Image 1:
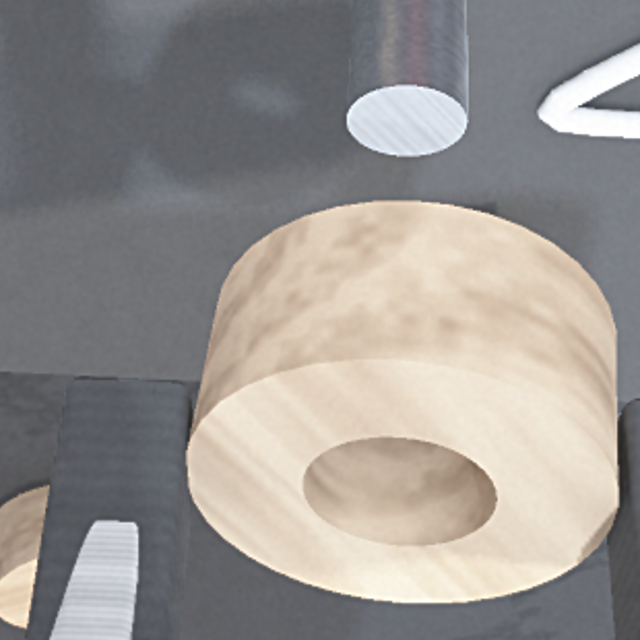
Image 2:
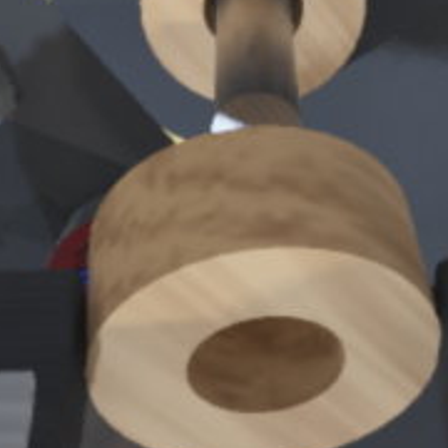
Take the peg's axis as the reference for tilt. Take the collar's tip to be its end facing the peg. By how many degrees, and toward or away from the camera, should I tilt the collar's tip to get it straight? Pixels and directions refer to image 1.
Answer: 12 degrees, toward the camera.
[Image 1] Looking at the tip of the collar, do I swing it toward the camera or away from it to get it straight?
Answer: Toward
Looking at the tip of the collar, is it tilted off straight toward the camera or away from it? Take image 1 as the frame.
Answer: Away
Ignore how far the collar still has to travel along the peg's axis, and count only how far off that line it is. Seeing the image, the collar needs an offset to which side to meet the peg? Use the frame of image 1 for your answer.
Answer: The left
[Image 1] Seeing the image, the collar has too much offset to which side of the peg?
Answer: The right
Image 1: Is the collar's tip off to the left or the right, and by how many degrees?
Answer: The right, 4°
